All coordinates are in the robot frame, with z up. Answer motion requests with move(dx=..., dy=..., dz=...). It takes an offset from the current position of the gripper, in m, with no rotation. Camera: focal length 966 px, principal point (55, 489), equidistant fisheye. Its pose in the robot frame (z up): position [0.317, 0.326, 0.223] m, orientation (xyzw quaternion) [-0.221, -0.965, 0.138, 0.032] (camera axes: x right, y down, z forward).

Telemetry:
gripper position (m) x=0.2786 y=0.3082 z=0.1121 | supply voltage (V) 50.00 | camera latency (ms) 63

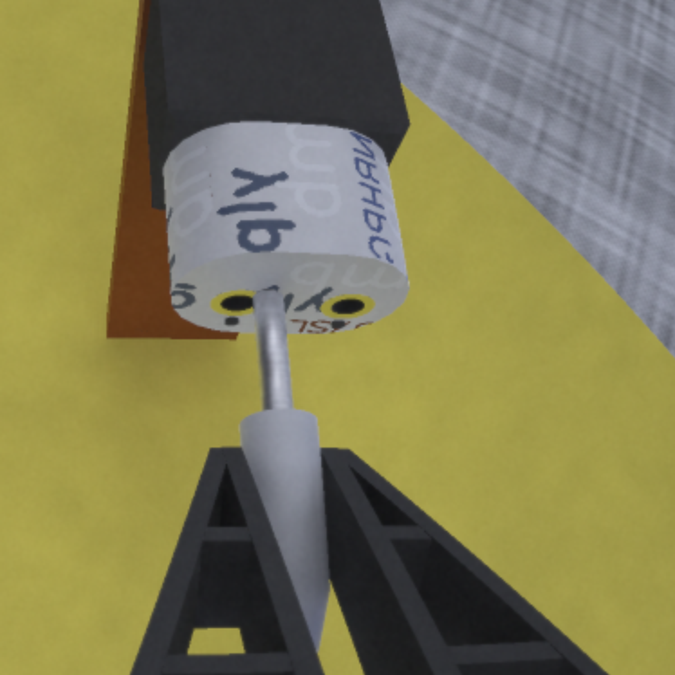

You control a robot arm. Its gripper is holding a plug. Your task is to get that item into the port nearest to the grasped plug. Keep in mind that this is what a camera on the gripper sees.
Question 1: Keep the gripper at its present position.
move(dx=0.0000, dy=0.0000, dz=0.0000)
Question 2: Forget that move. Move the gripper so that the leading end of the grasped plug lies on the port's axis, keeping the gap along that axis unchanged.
move(dx=0.0030, dy=-0.0014, dz=-0.0031)
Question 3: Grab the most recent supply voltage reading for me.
50.00 V
